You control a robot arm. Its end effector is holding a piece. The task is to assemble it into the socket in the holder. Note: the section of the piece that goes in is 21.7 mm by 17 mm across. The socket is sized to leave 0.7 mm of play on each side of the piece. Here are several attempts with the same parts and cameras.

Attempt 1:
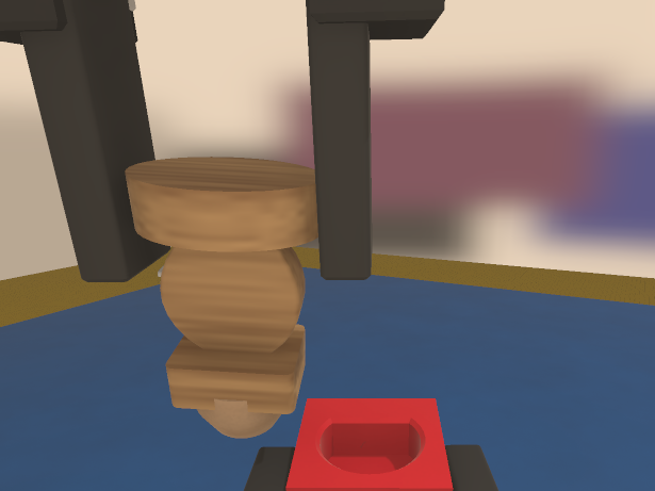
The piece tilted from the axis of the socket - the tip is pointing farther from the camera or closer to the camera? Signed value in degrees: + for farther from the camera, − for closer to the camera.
7

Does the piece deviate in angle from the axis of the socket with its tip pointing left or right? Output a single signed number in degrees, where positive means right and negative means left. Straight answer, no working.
-3

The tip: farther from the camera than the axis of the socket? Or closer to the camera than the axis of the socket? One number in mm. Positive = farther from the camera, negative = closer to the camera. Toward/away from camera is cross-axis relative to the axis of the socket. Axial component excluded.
10
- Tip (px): (245,417)
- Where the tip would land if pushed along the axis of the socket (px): (246,423)

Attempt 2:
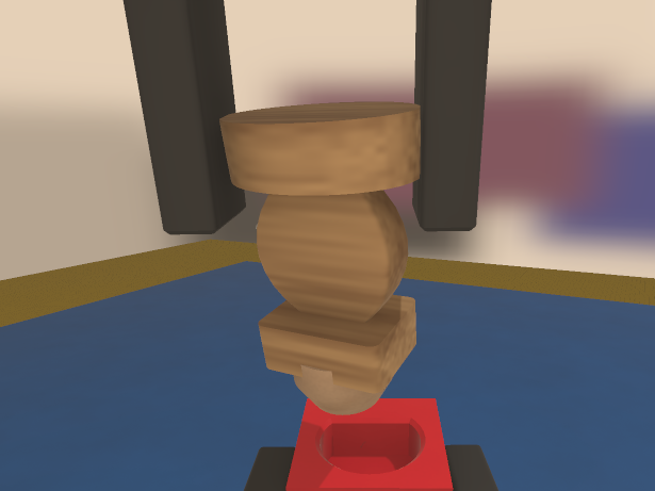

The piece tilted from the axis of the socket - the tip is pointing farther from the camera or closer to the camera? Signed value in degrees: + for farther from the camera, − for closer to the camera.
5

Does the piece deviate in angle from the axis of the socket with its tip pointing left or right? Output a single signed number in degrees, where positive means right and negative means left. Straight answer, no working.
3

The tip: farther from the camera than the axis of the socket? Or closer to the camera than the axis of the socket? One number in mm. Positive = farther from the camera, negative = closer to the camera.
0
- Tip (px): (347,393)
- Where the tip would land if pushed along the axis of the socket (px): (348,437)

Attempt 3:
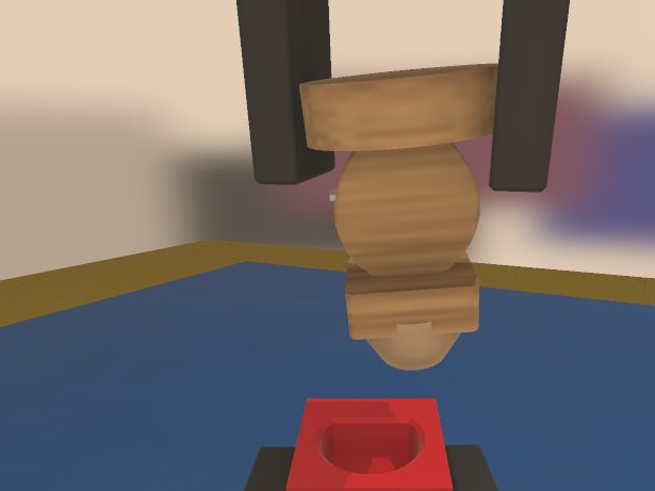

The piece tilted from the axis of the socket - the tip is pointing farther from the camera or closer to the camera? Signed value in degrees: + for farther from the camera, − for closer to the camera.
5

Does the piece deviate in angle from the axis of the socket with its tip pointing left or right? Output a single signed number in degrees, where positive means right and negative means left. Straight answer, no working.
4

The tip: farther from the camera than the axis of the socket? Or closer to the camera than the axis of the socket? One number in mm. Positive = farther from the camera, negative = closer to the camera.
9
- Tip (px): (413,352)
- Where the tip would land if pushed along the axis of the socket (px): (411,416)

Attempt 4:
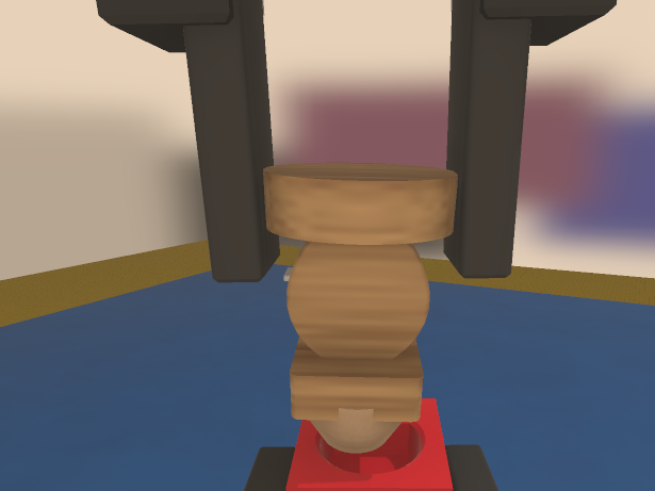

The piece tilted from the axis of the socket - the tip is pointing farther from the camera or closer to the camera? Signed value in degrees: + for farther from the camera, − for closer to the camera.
0

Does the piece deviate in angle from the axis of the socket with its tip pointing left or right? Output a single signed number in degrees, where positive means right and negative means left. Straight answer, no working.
-2

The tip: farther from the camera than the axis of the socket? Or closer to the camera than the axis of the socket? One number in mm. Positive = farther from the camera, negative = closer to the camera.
0
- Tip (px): (355,432)
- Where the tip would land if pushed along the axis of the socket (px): (355,436)

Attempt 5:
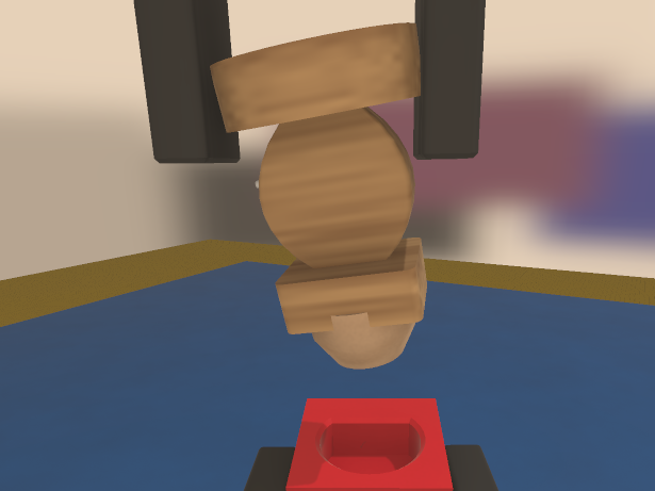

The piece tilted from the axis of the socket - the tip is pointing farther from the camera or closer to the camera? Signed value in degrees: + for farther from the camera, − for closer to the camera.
0

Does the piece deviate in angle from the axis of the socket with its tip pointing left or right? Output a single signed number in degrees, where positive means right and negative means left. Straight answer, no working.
9

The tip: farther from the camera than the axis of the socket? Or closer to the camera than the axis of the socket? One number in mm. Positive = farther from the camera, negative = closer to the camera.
0
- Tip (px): (369,351)
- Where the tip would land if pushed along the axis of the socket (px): (370,437)

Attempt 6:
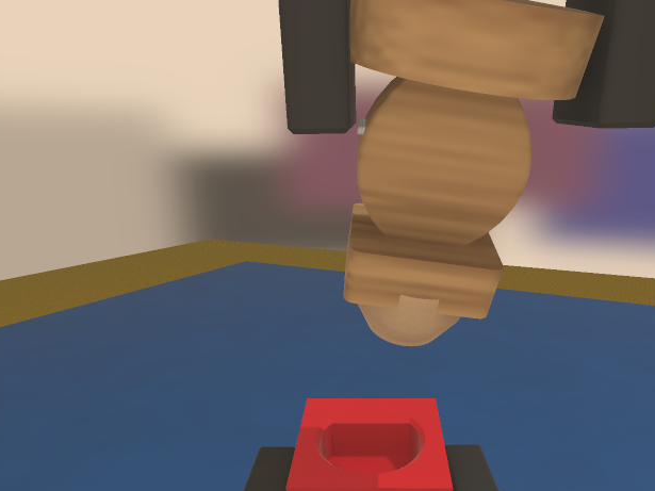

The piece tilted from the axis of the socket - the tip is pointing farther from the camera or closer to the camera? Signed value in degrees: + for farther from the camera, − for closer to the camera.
12

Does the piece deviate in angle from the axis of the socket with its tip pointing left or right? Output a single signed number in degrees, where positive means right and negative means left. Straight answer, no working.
-10

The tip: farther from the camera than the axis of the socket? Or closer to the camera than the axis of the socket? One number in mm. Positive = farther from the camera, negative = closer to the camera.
0
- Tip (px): (402,323)
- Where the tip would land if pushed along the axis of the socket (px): (401,438)

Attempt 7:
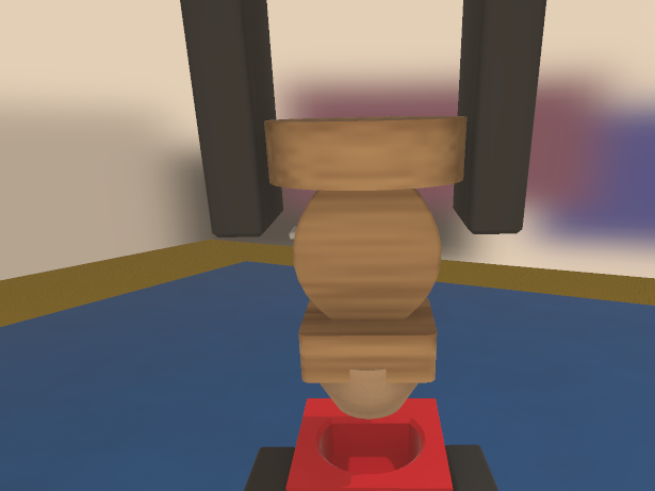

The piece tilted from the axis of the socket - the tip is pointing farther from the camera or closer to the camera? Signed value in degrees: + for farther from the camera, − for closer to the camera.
0

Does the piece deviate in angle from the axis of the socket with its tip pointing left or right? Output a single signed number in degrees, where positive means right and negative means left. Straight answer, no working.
0

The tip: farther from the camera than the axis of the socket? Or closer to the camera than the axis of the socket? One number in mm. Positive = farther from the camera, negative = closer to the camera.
0
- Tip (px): (369,399)
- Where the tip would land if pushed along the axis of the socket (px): (370,437)

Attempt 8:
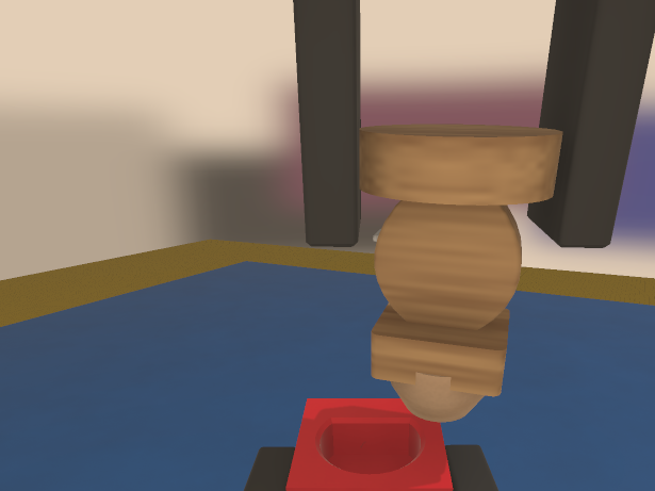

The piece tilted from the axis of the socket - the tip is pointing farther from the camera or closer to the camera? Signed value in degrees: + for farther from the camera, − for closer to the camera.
2

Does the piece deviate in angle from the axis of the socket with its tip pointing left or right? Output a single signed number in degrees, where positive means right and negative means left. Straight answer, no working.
-1

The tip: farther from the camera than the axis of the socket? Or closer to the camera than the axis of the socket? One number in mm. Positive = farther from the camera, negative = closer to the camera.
3
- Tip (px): (437,402)
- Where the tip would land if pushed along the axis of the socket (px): (436,431)
